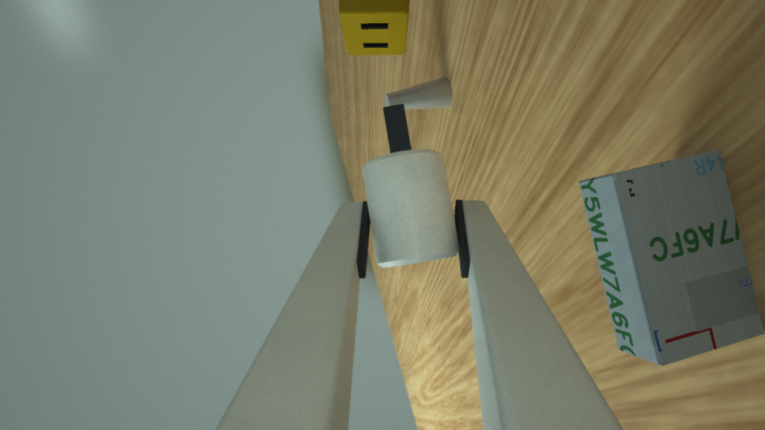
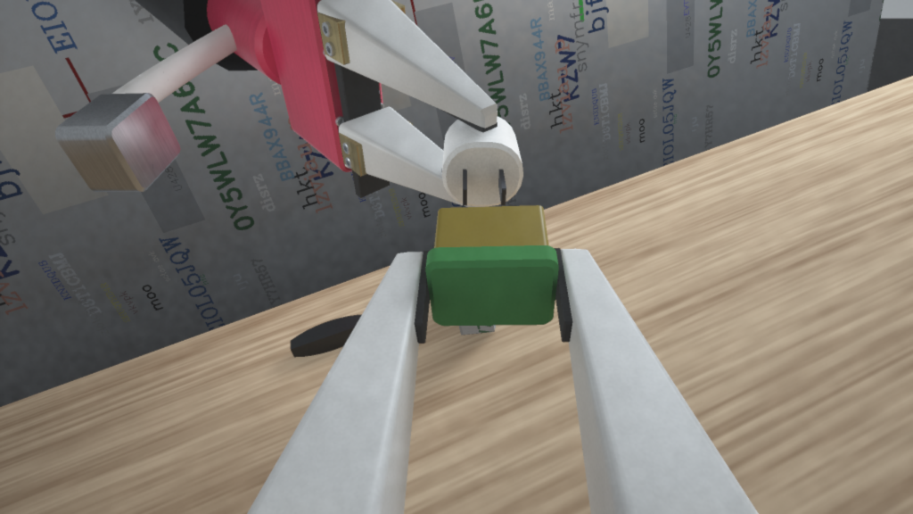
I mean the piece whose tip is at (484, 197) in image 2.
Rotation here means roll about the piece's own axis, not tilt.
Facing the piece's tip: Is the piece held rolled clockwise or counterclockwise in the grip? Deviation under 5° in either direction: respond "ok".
ok
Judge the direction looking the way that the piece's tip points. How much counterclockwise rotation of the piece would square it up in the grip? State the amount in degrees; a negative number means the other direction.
0.2
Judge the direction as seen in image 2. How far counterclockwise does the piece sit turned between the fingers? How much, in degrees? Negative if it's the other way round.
0.2
